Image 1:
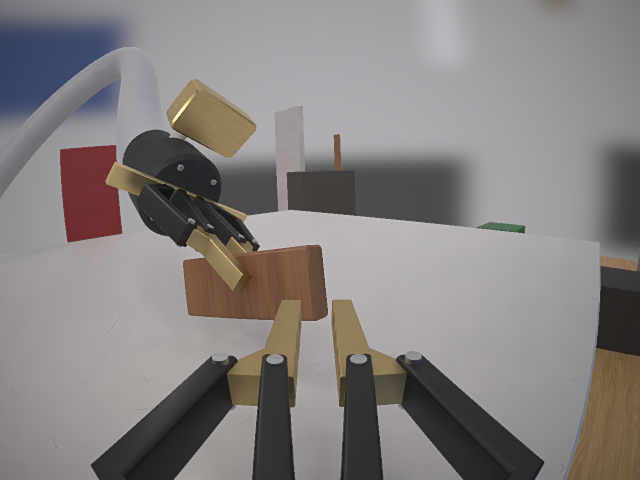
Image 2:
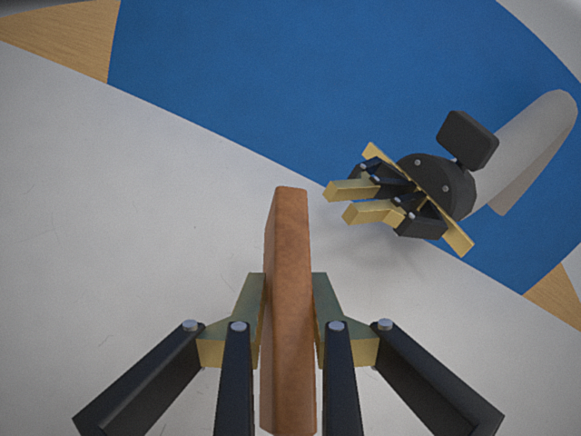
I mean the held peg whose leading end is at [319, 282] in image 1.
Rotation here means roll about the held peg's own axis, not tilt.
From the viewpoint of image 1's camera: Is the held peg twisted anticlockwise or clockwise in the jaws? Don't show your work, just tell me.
anticlockwise

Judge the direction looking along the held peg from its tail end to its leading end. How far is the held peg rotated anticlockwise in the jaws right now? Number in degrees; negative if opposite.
-12

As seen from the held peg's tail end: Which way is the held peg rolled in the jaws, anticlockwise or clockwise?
clockwise
